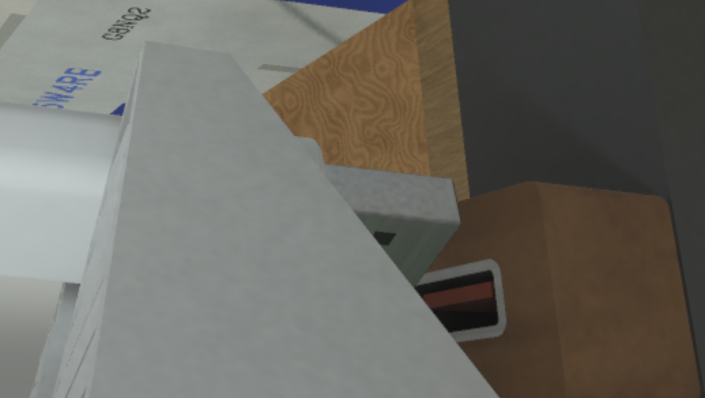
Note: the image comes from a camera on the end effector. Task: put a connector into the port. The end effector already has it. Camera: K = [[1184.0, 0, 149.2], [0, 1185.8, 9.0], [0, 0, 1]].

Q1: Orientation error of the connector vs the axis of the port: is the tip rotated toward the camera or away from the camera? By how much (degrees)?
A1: Toward, 17°
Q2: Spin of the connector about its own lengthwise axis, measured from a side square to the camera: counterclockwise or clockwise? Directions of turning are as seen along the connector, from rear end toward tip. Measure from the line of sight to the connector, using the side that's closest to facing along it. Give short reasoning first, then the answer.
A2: Across its tip, its midline runs from (427, 215) to (436, 261)
Square to the camera, that would run from (433, 211) to (430, 264)
So it's rolled about 33° counterclockwise
Final answer: Counterclockwise
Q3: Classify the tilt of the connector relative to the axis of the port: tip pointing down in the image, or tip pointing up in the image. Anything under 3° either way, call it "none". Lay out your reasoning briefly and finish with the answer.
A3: Tip at (432, 238)
30 mm back along its center line: (84, 200)
If it were straight, that would be at (112, 210)
The difference has a component of 11.9 px up in the image
At about 12.97 px/mm, that's 11.9 / 12.97 = 0.9 mm
Its rear end leans asin(0.9 / 30) = 2° that way, so its tip points down in the image
Final answer: none
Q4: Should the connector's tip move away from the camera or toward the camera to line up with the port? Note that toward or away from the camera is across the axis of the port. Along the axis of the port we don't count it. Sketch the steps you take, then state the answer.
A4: Tip at (432, 238), port at (450, 305)
Gap along the axis ≈ 8.8 mm
Pushed straight in, it lands at (511, 244)
Its miss has a component of 59.8 px toward the camera
Scale that way ≈ 7.57 px/mm
Offset = 59.8 / 7.57 = 7.9 mm
Final answer: Away
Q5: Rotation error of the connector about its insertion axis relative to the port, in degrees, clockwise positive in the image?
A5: -20
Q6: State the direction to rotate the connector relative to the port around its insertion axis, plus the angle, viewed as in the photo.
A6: clockwise, 20°
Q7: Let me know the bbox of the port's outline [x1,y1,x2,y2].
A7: [406, 269, 499, 338]
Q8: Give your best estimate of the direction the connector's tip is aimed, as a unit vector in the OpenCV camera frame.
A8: [0.98, 0.13, 0.14]
